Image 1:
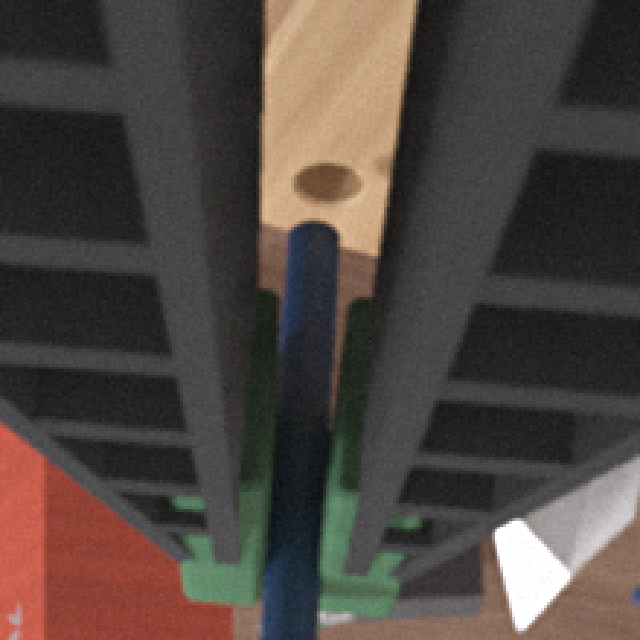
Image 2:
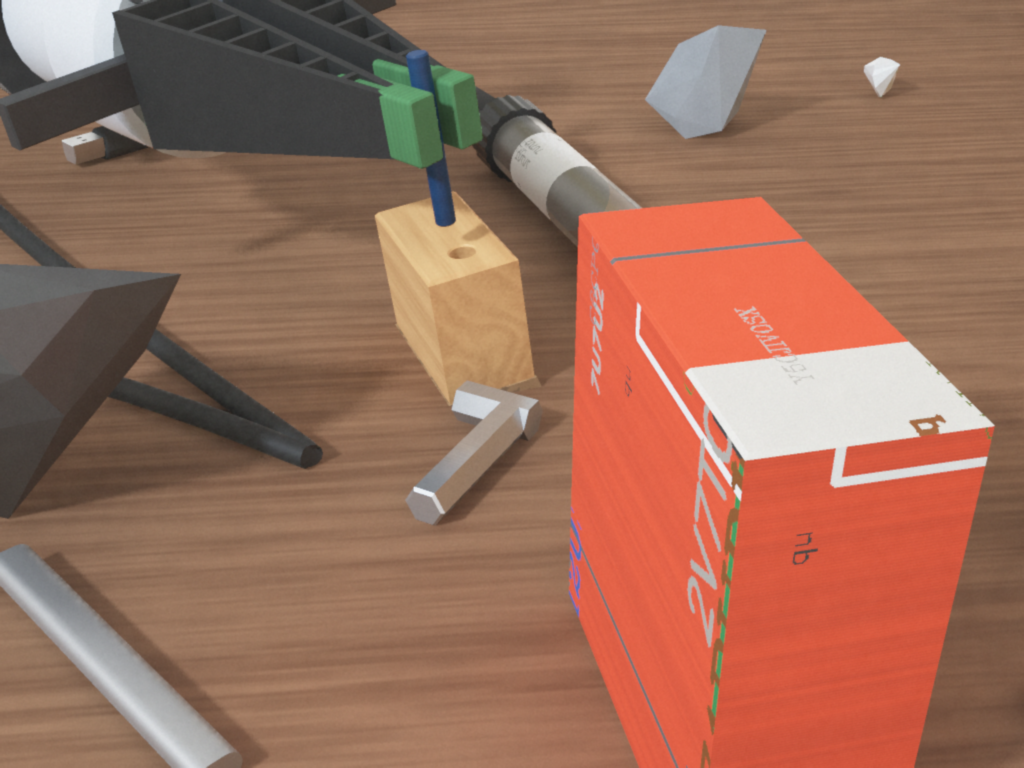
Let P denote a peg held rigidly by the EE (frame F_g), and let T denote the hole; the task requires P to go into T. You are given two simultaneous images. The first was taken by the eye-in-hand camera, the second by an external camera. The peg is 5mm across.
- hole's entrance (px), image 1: (329, 186)
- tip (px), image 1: (314, 232)
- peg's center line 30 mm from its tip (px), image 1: (295, 533)
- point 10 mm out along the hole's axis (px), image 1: (321, 278)
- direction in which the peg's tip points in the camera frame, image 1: [0.06, -0.96, 0.27]
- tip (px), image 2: (446, 223)
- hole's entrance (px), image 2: (462, 251)
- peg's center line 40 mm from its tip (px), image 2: (418, 59)
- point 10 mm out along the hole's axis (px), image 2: (456, 214)
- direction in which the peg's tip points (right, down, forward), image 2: [0.13, 0.84, 0.52]
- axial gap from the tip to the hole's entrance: 7.2 mm
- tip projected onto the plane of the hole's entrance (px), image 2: (450, 249)
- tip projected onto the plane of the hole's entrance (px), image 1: (320, 165)

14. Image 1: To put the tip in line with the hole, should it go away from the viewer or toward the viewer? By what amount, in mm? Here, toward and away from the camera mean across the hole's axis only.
away, 3.2 mm

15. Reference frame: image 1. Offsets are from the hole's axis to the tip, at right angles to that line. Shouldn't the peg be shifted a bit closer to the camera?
No

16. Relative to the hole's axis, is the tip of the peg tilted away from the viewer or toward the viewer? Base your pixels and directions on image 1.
away

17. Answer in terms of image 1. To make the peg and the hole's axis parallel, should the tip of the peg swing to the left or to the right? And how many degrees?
right, 1.3 degrees

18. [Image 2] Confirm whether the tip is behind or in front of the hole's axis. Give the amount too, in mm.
behind, 2.0 mm

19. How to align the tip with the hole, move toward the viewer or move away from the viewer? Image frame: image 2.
toward

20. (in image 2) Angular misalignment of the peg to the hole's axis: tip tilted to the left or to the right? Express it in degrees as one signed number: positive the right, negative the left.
0.0
